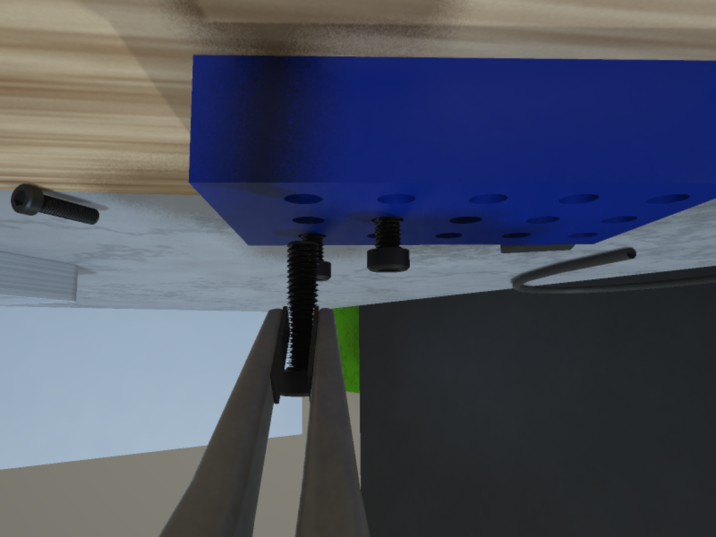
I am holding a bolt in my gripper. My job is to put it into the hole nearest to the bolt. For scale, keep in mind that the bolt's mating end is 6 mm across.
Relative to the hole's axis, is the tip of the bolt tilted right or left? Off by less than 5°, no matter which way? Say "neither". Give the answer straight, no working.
neither
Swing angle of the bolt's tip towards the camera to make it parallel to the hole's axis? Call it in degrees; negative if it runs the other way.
0
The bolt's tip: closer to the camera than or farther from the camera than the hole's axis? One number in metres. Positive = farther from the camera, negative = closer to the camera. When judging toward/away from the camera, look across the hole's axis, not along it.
-0.0002
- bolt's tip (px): [302, 243]
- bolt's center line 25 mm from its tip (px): [302, 382]
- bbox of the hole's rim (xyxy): [283, 193, 322, 204]
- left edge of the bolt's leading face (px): [287, 243]
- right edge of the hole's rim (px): [322, 199]
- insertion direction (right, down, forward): [-0.01, -0.99, 0.14]
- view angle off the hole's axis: 75°
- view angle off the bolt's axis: 79°
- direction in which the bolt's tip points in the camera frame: [-0.01, -0.99, 0.14]
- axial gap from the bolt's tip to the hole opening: 0.0084 m
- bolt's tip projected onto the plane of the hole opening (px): [303, 198]
